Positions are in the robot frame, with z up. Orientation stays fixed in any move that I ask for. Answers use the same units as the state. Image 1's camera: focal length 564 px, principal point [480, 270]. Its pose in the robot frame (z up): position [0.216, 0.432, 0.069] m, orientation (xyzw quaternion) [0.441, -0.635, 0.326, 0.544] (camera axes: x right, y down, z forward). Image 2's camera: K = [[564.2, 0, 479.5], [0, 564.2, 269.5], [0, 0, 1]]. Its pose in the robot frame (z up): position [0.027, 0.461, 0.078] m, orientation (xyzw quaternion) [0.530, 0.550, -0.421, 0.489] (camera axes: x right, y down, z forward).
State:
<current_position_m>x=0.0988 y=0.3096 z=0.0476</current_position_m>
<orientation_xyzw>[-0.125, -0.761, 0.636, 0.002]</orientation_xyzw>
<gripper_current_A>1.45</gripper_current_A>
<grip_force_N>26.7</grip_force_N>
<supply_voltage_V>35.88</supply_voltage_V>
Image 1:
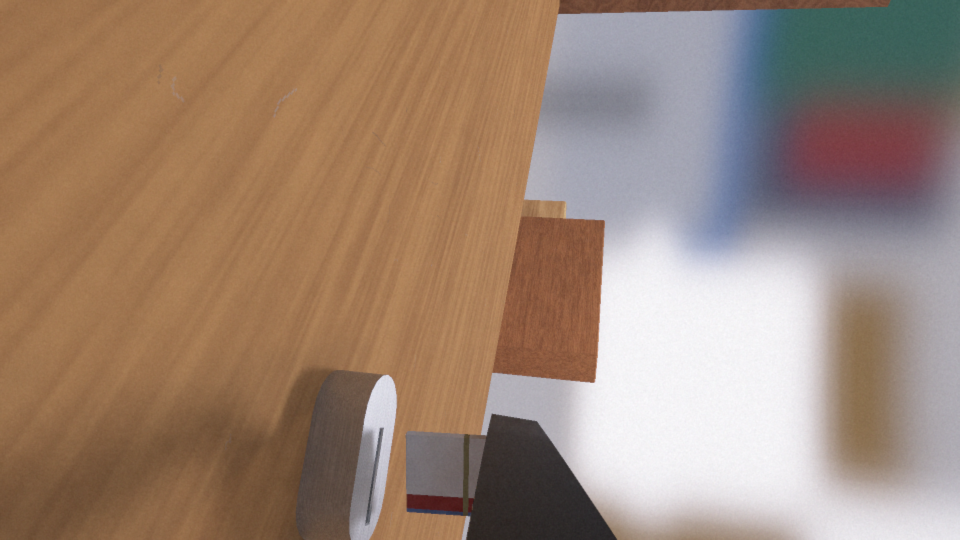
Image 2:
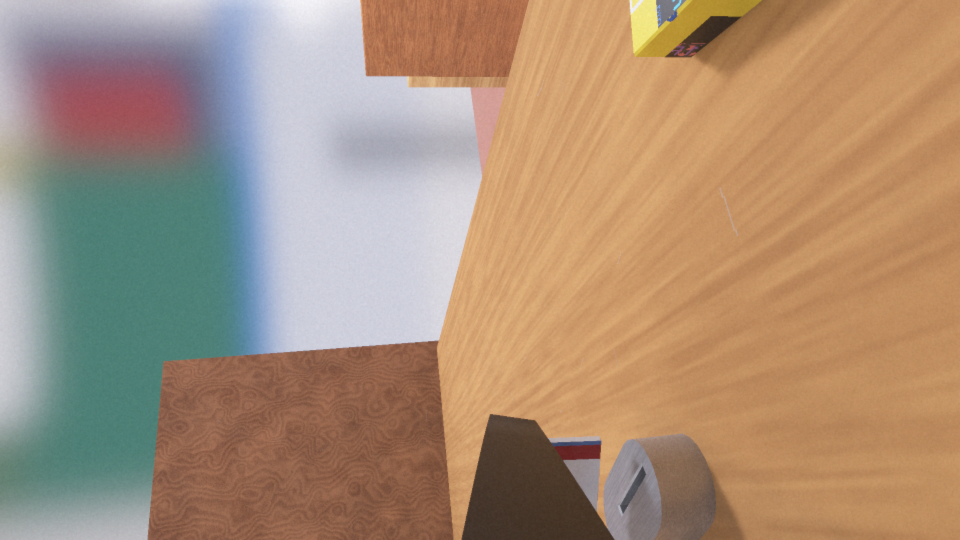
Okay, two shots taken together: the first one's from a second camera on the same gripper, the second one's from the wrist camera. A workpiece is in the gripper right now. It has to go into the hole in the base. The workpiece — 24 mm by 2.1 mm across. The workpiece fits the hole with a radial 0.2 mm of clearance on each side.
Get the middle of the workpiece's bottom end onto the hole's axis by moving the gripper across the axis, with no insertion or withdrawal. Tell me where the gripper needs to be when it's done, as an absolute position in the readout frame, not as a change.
x=0.1015 y=0.3152 z=0.0476
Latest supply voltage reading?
35.88 V
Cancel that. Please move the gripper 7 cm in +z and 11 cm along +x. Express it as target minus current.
x=0.1100 y=0.0000 z=0.0700
